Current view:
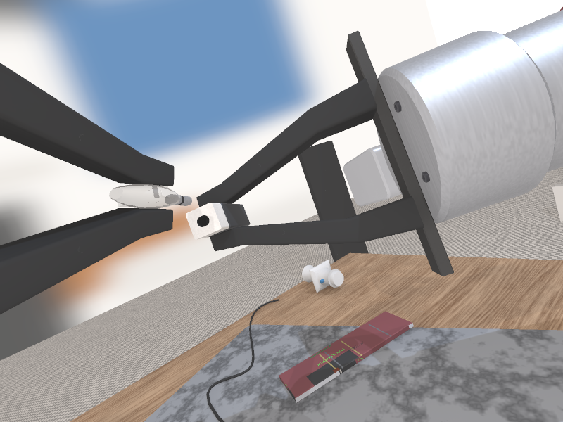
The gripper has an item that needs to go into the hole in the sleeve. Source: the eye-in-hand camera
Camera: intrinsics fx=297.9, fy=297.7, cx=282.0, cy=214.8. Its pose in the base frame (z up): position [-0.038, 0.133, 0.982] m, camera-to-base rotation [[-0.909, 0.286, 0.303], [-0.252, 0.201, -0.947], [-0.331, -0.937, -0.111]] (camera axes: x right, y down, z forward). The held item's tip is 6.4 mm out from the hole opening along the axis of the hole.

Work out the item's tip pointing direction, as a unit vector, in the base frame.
[-0.03, -0.97, -0.25]
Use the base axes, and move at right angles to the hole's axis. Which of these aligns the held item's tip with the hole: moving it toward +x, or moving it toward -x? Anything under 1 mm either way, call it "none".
-x
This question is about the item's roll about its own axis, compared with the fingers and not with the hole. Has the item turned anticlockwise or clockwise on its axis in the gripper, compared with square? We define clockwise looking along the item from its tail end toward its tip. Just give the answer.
Anticlockwise
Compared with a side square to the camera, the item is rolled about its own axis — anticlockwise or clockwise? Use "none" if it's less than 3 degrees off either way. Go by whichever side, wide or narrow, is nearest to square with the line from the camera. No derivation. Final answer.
Anticlockwise
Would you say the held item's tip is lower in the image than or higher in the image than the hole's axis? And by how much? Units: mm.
Higher, 10 mm
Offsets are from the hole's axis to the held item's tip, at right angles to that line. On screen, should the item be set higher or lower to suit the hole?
lower
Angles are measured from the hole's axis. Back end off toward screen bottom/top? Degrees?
Toward screen top, 3°
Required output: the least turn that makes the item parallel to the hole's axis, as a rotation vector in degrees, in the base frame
[-5, -2, 7]
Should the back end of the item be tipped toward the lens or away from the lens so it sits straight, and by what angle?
Toward the lens, 8°
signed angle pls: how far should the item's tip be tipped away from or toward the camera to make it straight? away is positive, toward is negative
+8°
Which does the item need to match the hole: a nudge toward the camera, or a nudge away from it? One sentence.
It needs a nudge toward the camera.
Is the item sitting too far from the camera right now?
Yes
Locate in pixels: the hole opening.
(203, 221)
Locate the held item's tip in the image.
(187, 201)
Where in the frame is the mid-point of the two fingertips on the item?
(160, 197)
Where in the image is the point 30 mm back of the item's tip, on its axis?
(135, 195)
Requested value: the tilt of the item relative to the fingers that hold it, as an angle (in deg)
3 degrees
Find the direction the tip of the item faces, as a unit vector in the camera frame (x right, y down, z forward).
[0.35, 0.03, 0.93]
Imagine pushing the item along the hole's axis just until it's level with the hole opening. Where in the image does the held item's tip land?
(194, 201)
